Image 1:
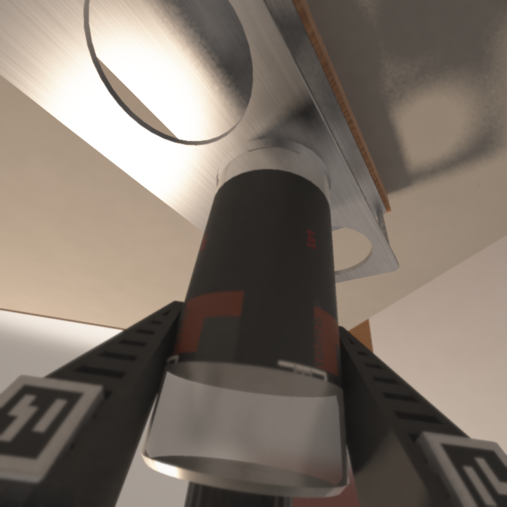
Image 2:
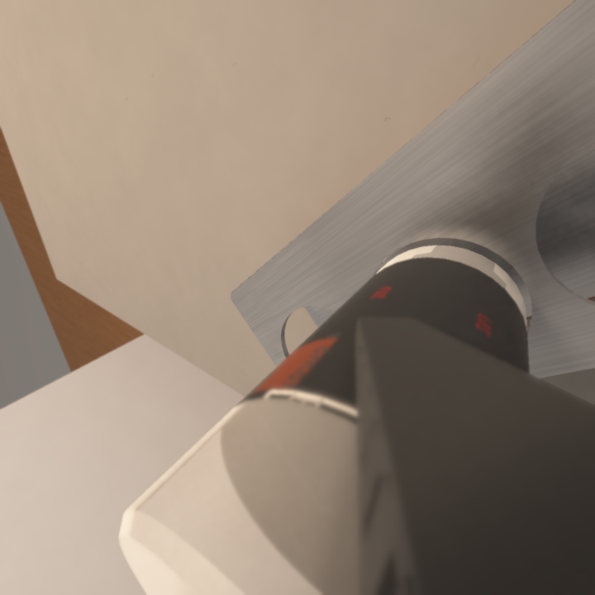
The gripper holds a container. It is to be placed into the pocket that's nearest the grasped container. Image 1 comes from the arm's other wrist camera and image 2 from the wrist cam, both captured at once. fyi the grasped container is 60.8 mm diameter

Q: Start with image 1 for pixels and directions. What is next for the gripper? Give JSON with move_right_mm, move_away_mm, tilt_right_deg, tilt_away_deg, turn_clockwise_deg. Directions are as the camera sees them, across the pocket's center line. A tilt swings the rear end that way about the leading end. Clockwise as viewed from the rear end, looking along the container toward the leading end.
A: {"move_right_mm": -0.4, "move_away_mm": -0.2, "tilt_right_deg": 0, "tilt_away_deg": 0, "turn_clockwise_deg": 0}
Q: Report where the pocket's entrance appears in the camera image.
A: (272, 190)
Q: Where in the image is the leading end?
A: (272, 193)
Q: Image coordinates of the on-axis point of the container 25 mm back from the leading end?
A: (268, 227)
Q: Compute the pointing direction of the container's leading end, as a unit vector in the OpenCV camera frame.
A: [0.12, -0.82, 0.56]
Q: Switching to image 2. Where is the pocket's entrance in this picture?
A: (438, 310)
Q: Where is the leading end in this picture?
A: (437, 313)
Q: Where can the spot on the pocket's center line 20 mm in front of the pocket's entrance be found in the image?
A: (428, 333)
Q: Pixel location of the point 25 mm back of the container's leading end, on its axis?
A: (424, 342)
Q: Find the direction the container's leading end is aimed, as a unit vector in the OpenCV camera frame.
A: [0.54, -0.39, 0.74]
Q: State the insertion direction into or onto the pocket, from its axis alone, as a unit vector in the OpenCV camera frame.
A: [0.54, -0.39, 0.74]
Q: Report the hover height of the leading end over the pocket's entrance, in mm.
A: 2
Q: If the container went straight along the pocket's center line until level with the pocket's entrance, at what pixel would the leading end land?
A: (438, 311)
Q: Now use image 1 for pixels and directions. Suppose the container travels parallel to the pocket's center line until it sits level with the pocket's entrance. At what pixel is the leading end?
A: (272, 191)
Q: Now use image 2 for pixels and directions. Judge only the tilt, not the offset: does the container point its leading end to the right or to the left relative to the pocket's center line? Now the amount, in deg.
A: 0°
